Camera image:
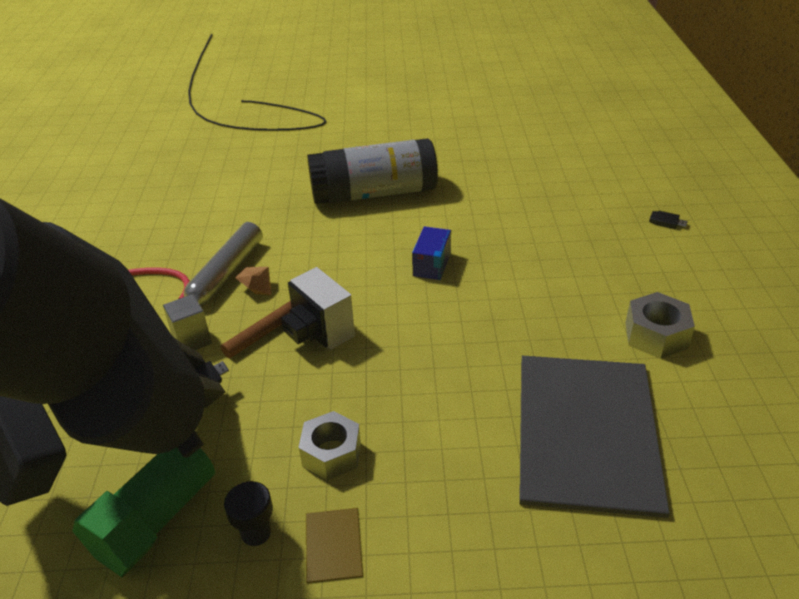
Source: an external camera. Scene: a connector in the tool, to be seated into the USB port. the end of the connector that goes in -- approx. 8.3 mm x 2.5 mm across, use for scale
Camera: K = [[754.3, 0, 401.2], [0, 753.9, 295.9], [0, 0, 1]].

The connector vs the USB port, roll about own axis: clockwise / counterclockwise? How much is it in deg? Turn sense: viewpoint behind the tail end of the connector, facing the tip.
Hard to tell from this view: probably between 51° clockwise and 15° clockwise. I'd look again from closer, or from another side.
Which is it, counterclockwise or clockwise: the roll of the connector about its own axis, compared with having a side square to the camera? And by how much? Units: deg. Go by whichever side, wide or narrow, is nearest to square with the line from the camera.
Can't tell exactly from this view: somewhere between 9° counterclockwise and 44° counterclockwise. I'd look again from closer, or from another side.
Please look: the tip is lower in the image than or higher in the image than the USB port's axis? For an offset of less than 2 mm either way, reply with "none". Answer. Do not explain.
none
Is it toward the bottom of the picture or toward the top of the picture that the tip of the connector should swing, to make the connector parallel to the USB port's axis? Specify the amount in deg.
0°
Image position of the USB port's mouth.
[289, 331]
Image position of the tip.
[226, 366]
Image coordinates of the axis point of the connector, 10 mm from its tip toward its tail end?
[211, 373]
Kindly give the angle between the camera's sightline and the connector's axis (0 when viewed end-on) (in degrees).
76°
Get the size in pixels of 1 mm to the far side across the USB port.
0.5
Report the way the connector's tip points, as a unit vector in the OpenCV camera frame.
[0.78, -0.42, 0.46]
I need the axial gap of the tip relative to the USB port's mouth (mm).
47.6 mm
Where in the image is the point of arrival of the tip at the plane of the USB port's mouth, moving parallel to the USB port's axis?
[289, 332]
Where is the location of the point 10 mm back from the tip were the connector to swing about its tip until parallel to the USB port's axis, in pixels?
[211, 373]
